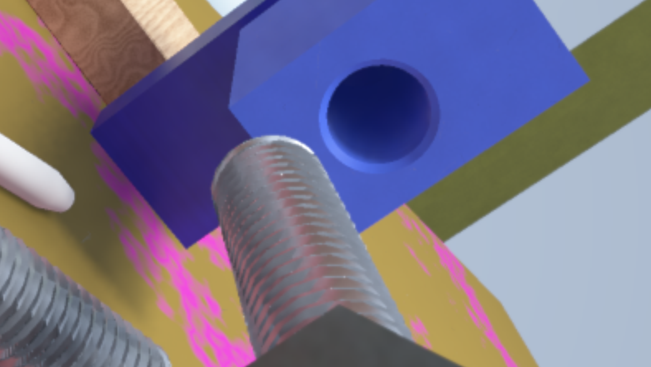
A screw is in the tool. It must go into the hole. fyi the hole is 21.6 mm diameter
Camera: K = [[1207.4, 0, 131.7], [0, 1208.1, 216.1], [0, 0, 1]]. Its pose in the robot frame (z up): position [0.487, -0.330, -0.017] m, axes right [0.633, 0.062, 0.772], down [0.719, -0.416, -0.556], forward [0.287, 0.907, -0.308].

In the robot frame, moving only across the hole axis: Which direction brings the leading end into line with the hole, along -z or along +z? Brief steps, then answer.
Move right ≈ 21.8 mm, along [0.48, -0.04, 0.87]
Move to the far side ≈ 5.8 mm, along [0.87, -0.07, -0.49]
z: 21.8 × 0.87 + 5.8 × -0.49 = 16.1 mm
Answer: +z

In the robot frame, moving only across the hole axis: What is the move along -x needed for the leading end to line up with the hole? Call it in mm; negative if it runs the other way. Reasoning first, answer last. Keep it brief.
Move right ≈ 21.8 mm, along [0.48, -0.04, 0.87]
Move to the far side ≈ 5.8 mm, along [0.87, -0.07, -0.49]
x: 21.8 × 0.48 + 5.8 × 0.87 = 15.5 mm
Answer: -15.5

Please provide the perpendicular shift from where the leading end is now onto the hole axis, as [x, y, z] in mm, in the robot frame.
[15.6, -1.3, 16.2]

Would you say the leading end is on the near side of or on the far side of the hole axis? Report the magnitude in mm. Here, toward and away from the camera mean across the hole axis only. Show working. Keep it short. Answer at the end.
Leading end at (268, 187), hole at (379, 117)
Gap along the axis ≈ 52.1 mm
Pushed straight in, it lands at (270, 104)
Its miss has a component of 26.9 px to the near side
Scale that way ≈ 4.62 px/mm
Offset = 26.9 / 4.62 = 5.8 mm
Answer: 5.8 mm to the near side

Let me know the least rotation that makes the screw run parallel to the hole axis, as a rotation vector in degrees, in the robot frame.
[5, 0, -9]

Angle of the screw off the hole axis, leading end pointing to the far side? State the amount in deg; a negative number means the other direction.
-5

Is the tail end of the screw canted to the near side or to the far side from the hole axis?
Far side

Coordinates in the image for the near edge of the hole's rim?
(373, 67)

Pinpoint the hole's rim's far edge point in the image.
(384, 165)

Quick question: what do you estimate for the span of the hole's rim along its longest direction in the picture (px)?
106

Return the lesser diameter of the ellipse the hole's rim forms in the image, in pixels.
98

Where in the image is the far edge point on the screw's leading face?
(274, 234)

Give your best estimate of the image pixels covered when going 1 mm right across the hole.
4.9

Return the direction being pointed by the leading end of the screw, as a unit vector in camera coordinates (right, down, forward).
[-0.05, -0.41, 0.91]

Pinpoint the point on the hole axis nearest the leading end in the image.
(402, 203)

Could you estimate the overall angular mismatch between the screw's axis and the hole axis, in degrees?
10
